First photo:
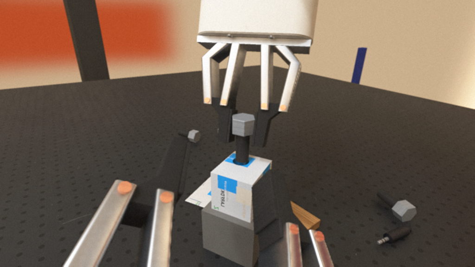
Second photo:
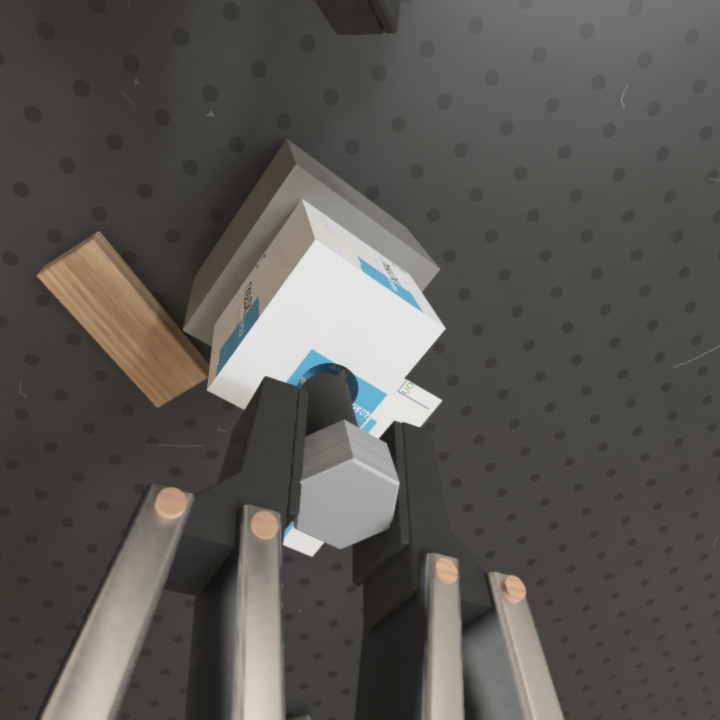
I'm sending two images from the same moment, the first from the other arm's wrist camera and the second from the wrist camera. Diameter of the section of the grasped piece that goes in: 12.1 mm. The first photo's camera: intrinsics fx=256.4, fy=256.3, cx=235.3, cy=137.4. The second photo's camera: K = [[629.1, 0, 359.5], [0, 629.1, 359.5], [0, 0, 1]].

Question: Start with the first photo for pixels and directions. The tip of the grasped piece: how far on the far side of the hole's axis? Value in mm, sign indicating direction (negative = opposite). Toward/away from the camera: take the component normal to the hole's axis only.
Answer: 0.4
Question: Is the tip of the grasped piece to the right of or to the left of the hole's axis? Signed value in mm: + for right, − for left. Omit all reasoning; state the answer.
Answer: 1.1
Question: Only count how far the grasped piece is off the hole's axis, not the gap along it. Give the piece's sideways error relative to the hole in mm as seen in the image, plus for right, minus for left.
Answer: +1.1 mm
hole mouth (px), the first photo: (240, 161)
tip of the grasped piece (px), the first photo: (242, 159)
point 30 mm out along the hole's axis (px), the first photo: (241, 131)
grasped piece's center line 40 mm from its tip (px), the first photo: (243, 118)
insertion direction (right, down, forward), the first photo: [-0.02, 0.91, 0.42]
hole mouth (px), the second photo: (327, 390)
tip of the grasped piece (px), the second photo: (323, 395)
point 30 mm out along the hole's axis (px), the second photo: (343, 463)
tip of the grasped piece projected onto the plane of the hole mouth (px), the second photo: (323, 391)
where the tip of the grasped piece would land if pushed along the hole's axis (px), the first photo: (242, 161)
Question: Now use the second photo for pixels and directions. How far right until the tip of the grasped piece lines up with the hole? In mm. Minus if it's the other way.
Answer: 1.2
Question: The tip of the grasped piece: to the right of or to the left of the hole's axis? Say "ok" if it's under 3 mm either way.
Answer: ok
